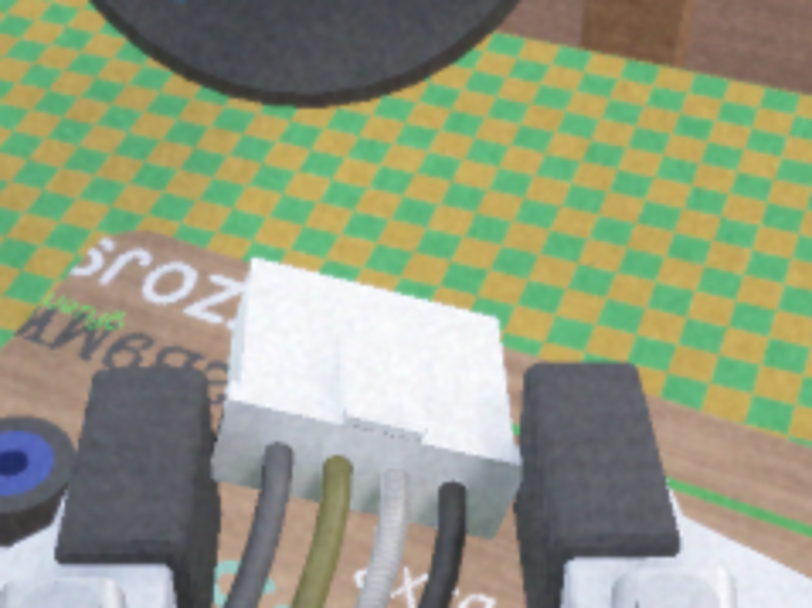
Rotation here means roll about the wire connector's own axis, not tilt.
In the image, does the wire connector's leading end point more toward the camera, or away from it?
Away
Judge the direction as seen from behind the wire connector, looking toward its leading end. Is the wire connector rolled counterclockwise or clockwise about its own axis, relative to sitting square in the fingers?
Clockwise
